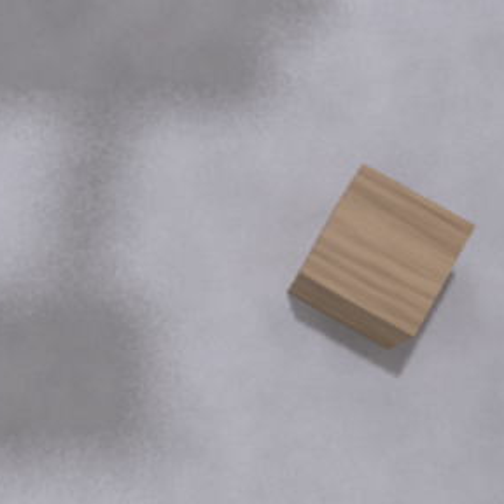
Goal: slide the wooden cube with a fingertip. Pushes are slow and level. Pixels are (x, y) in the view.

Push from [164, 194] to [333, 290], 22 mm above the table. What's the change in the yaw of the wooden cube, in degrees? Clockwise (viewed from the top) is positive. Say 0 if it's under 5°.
-26

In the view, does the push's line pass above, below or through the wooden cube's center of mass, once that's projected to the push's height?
Below it

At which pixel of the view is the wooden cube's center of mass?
[376, 260]
